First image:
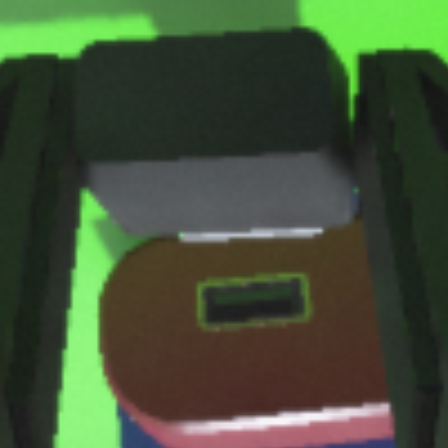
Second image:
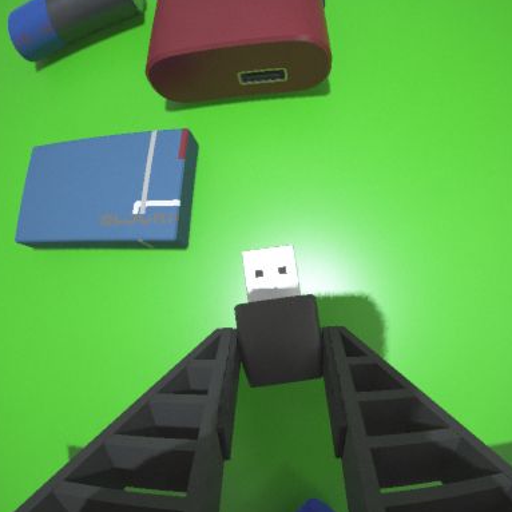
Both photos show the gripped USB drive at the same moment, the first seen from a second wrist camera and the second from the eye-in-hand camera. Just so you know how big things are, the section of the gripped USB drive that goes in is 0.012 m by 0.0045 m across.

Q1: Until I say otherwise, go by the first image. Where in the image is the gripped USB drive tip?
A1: [251, 212]
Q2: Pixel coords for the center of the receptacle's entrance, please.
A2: [253, 301]
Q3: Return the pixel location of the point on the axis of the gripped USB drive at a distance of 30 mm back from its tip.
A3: [202, 98]
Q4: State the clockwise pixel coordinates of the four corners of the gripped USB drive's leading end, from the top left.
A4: [181, 190], [321, 182], [323, 234], [181, 241]
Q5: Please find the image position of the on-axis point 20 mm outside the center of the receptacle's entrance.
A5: [250, 267]
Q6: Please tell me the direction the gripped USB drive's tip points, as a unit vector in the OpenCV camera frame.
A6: [0.12, 0.46, 0.88]
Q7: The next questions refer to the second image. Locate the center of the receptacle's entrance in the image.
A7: [262, 76]
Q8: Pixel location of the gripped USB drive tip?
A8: [267, 249]
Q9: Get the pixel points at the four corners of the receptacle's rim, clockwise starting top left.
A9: [239, 73], [284, 69], [285, 79], [242, 83]
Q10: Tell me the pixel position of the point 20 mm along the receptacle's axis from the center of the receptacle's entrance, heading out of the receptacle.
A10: [265, 136]
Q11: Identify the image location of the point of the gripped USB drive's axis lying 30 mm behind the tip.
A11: [285, 378]
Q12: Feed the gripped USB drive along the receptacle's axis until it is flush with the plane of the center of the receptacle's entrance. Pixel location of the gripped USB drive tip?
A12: [260, 72]
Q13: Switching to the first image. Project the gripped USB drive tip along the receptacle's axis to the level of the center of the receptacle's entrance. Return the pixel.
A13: [258, 317]
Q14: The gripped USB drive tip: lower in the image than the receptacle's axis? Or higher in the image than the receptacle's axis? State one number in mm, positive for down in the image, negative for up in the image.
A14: 2.0
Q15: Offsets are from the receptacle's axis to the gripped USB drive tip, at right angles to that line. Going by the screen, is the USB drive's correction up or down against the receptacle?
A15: The correction is up on the screen.
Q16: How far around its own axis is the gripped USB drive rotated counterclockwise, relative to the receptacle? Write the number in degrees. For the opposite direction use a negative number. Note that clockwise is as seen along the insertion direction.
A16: -4
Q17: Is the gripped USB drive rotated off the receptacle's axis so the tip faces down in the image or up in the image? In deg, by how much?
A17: up, 1 degree
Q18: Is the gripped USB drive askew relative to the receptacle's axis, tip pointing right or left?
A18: right
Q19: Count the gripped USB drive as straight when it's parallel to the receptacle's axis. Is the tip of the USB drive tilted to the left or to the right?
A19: The tip is tilted to the right.
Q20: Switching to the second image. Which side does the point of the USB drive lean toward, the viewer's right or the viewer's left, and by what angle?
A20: The viewer's left, 5°
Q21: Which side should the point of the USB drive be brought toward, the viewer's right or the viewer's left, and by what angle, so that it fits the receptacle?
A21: The viewer's right, 5°
